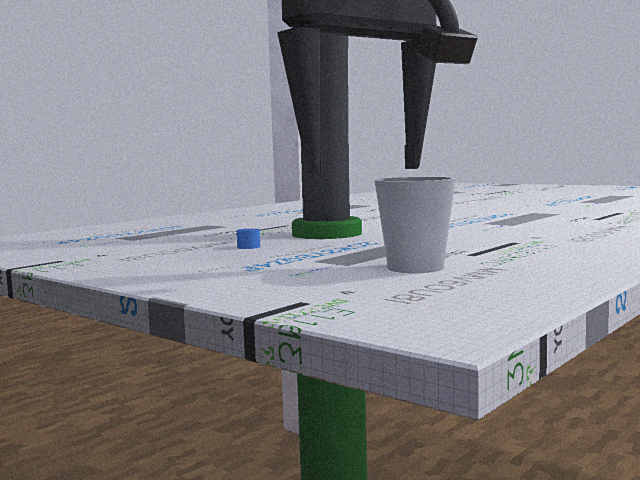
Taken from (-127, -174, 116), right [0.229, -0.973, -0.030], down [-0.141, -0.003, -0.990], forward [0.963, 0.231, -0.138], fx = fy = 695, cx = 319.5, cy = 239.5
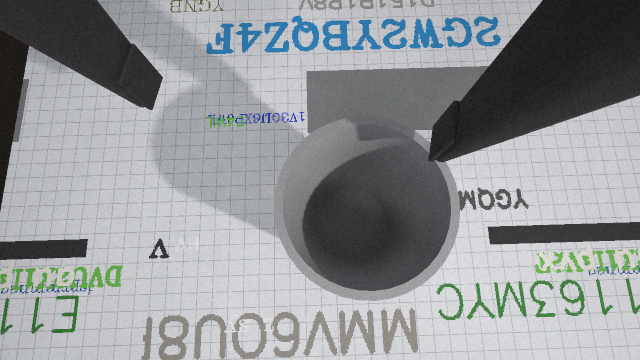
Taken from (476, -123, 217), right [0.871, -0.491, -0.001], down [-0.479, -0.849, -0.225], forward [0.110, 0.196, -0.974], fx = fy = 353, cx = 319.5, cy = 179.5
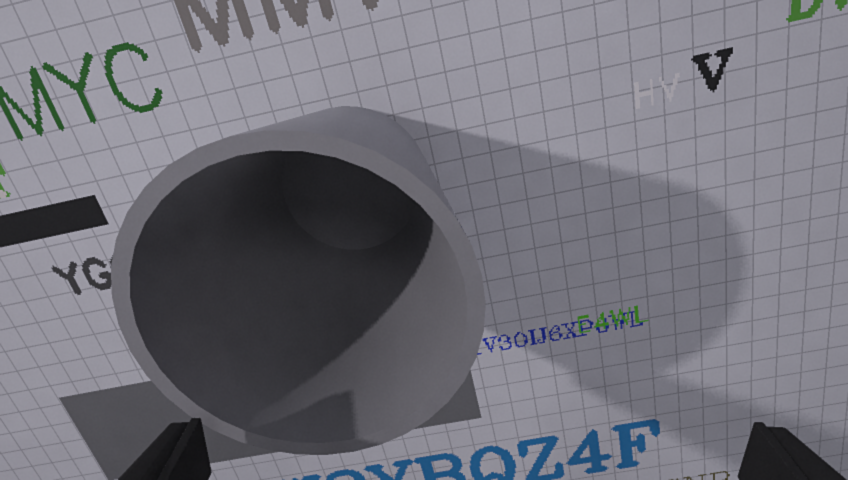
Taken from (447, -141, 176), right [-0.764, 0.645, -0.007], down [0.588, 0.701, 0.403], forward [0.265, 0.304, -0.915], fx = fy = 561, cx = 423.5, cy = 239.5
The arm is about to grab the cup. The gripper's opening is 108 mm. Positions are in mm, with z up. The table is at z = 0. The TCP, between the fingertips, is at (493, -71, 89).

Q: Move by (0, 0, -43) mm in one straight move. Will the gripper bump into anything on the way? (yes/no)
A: yes
